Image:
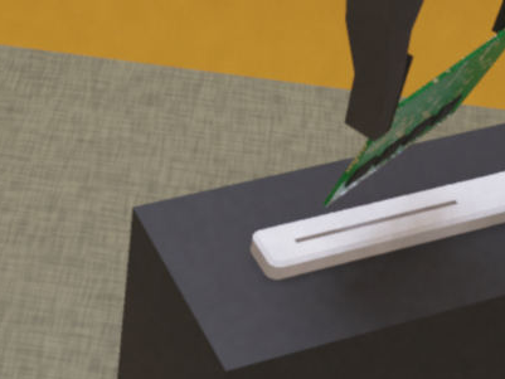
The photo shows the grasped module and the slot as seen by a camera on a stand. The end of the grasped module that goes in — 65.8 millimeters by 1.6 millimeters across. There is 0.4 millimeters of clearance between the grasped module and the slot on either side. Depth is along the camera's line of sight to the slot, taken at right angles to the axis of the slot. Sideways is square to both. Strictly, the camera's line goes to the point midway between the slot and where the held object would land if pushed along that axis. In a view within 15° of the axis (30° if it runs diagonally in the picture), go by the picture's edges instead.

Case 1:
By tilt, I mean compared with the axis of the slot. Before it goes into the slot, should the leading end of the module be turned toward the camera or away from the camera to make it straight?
toward
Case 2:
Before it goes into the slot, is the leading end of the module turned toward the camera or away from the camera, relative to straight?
away
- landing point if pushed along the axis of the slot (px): (369, 218)
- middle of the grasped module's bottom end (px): (389, 157)
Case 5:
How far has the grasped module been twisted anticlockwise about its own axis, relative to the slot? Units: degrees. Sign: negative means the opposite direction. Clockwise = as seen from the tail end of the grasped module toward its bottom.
21
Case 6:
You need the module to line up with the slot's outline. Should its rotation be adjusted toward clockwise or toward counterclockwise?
It should be adjusted toward clockwise.
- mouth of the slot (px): (377, 221)
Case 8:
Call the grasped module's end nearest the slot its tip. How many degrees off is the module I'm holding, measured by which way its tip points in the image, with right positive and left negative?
-13°
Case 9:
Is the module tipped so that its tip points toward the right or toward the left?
Its tip points toward the left.
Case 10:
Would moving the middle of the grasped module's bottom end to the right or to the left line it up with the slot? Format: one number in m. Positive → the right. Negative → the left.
0.0030
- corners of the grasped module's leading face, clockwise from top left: (324, 201), (447, 112), (450, 116), (328, 205)
